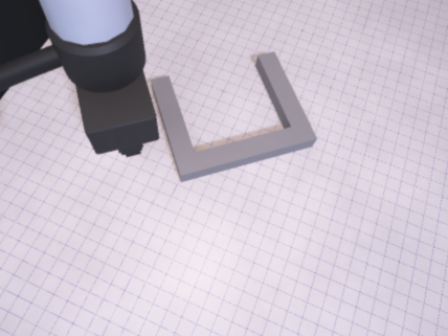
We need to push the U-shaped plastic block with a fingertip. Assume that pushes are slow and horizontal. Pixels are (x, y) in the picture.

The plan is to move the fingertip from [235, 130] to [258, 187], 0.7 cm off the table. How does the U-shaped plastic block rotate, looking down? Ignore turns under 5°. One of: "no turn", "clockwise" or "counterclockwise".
no turn
